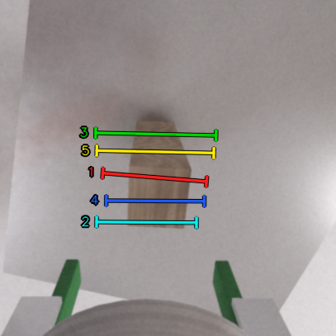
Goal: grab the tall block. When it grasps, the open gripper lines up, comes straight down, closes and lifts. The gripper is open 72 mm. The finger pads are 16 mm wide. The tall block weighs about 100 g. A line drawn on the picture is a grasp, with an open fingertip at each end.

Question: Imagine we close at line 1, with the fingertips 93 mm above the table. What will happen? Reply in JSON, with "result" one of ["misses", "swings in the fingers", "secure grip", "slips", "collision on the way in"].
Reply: {"result": "secure grip"}
